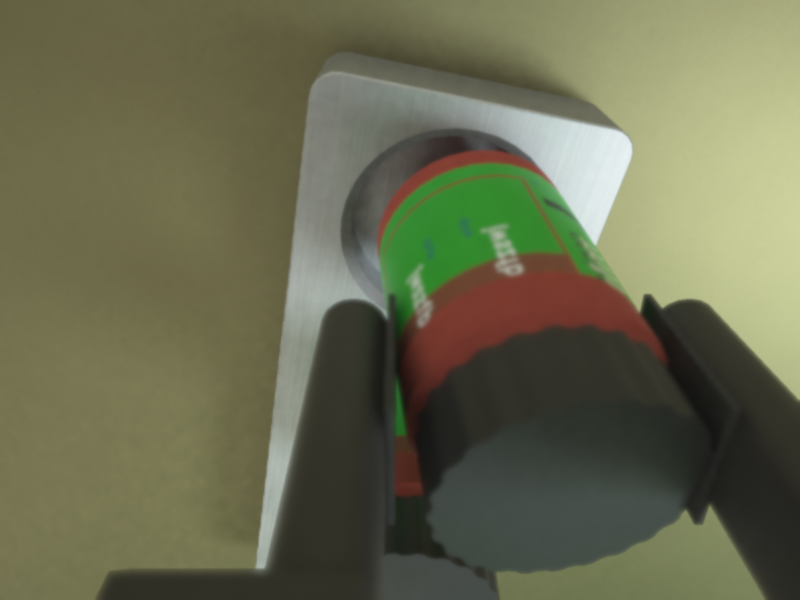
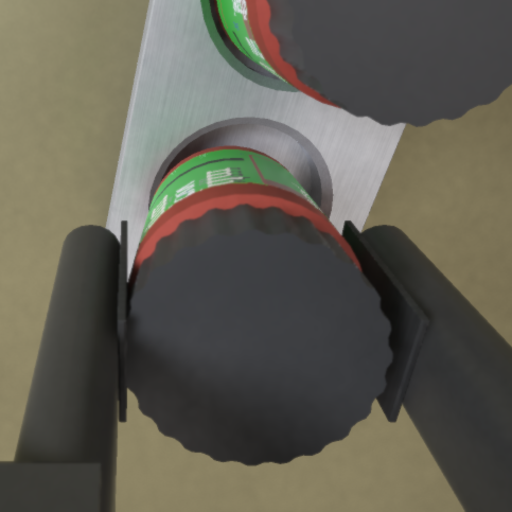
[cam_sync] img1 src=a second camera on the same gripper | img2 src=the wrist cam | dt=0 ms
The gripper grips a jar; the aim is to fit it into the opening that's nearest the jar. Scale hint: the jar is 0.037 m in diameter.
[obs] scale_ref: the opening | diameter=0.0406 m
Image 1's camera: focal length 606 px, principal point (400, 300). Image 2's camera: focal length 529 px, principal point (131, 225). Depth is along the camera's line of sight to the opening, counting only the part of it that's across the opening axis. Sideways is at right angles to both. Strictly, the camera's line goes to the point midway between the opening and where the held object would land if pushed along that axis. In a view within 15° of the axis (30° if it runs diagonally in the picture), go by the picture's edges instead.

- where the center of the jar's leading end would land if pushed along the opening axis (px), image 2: (224, 216)
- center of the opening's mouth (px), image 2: (240, 208)

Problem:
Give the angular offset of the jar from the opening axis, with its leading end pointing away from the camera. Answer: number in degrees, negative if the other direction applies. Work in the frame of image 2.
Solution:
+9
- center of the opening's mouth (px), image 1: (449, 237)
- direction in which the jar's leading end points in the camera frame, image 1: [-0.11, -0.62, 0.78]
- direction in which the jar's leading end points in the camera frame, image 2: [0.11, -0.30, 0.95]
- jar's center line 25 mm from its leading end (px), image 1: (499, 313)
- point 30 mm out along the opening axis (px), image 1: (462, 317)
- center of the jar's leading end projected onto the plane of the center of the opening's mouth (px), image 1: (467, 227)
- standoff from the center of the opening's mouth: 2.9 mm

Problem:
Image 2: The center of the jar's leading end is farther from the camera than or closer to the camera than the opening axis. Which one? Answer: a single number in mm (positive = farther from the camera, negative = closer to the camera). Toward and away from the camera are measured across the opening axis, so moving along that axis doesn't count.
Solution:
+0.4
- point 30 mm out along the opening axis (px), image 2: (269, 268)
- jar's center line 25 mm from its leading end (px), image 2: (233, 259)
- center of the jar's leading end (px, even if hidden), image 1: (469, 233)
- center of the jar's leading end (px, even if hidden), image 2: (226, 221)

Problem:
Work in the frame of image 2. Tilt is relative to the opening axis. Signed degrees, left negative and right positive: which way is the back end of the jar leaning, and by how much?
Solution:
-3°

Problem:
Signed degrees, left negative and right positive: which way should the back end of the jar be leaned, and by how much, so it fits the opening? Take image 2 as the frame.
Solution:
+3°

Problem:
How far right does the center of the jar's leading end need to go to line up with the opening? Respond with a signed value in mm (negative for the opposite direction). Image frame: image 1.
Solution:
-4.0

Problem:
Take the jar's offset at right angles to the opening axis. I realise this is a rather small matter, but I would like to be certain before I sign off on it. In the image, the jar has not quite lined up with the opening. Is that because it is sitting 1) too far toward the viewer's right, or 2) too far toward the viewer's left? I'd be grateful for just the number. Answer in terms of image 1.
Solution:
1

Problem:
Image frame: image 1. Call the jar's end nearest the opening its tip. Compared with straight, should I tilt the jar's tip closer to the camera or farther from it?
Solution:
Farther from the camera.
